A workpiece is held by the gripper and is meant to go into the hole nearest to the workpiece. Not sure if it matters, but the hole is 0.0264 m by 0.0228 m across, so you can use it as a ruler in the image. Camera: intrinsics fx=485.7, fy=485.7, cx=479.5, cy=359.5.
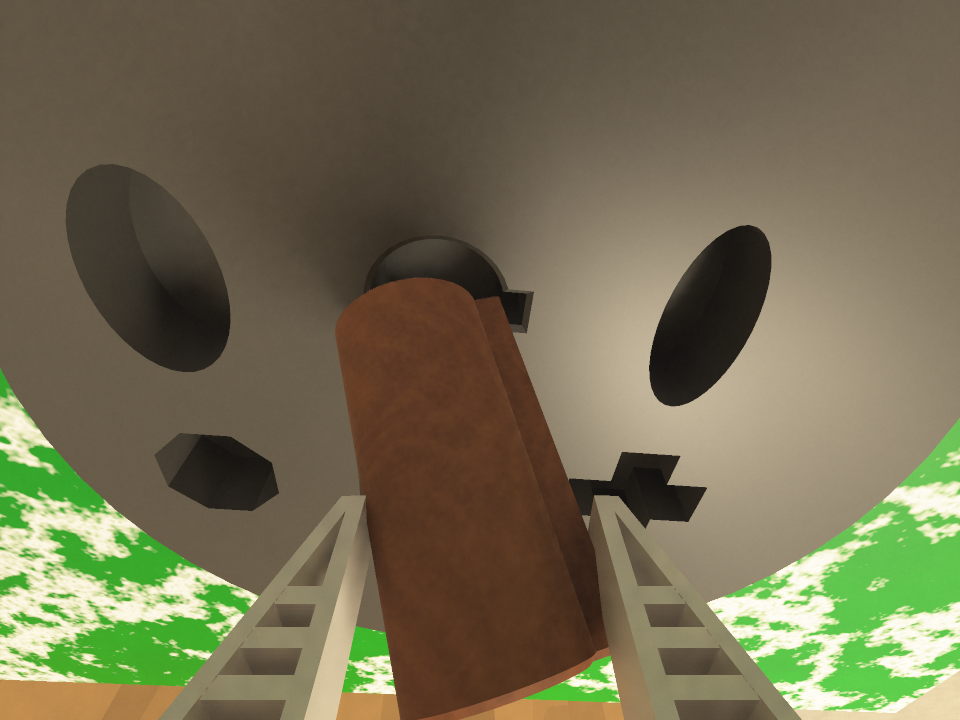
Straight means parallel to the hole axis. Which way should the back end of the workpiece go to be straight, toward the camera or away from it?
Toward the camera, by 21°.
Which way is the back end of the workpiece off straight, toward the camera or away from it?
Away from the camera, by 21°.
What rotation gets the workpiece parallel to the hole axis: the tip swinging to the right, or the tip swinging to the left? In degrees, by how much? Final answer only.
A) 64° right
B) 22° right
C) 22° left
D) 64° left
B
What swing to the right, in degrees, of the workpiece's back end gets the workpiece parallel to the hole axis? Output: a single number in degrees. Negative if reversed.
-22
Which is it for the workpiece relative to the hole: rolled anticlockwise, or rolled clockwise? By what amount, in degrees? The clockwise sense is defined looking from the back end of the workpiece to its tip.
5° anticlockwise
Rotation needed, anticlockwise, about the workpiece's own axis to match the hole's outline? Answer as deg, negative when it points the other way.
-5
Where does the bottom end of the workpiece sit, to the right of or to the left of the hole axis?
left
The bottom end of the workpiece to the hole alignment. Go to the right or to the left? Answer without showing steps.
right
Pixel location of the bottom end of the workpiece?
[406, 321]
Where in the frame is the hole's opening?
[436, 305]
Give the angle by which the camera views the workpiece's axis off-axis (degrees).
55
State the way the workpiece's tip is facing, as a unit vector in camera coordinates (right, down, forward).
[-0.28, -0.84, 0.47]
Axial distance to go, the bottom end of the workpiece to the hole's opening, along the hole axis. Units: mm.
6 mm
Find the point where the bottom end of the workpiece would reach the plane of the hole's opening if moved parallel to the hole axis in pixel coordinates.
[411, 301]
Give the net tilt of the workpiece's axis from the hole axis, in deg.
30
